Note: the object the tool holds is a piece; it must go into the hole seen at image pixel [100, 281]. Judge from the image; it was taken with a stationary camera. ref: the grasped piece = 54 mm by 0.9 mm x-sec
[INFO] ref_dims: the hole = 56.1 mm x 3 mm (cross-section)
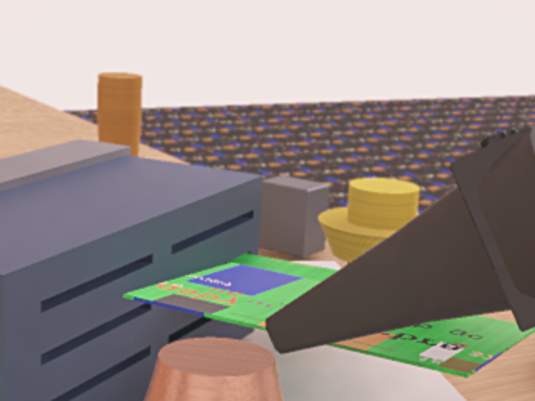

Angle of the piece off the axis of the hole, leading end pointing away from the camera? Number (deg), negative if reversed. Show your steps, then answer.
If it were straight, the piece would be seen about 64° from end-on
It's seen about 61° from end-on
Its back end leans 64 - 61 = 3° towards the camera, so its leading end points away from the camera
Final answer: 3

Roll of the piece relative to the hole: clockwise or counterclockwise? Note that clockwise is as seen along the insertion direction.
Clockwise

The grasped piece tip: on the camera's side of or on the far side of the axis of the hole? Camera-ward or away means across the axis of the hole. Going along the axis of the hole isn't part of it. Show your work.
Leading end at (181, 278), hole at (100, 281)
Gap along the axis ≈ 24.7 mm
Pushed straight in, it lands at (97, 263)
Its miss has a component of 6.0 px towards the camera
Scale that way ≈ 1.92 px/mm
Offset = 6.0 / 1.92 = 3.1 mm
Final answer: Camera's side

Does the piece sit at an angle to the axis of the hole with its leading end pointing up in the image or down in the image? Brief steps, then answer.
Leading end at (181, 278)
50 mm back along its center line: (361, 318)
If it were straight, that would be at (365, 312)
The difference has a component of 6.5 px down in the image
At about 4.17 px/mm, that's 6.5 / 4.17 = 1.6 mm
Its back end leans asin(1.6 / 50) = 2° that way, so its leading end points up in the image
Final answer: Up
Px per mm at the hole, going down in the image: 3.8
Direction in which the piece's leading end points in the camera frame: [-0.89, -0.22, 0.40]
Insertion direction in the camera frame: [-0.91, -0.19, 0.37]
